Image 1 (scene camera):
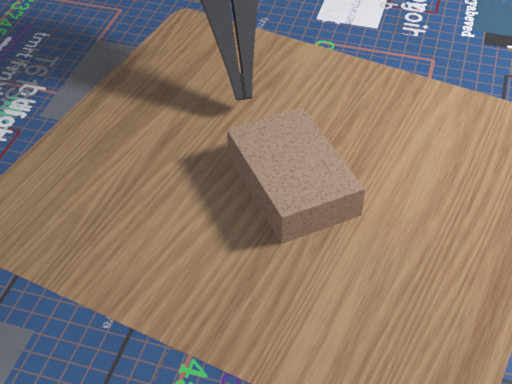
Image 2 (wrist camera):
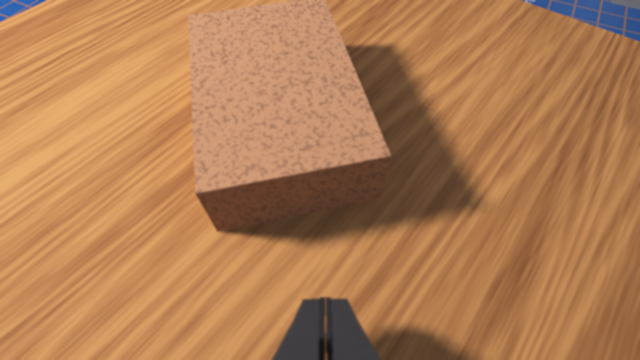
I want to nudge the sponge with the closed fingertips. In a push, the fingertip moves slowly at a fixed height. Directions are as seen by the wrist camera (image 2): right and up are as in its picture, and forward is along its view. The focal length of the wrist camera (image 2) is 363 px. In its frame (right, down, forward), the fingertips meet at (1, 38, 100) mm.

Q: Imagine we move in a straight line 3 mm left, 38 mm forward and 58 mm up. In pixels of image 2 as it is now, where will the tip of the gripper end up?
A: (316, 128)

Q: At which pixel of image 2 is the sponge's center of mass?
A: (277, 99)

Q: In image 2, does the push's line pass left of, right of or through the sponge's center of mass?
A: Right of it

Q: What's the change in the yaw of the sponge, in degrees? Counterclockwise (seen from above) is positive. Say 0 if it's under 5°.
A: 8
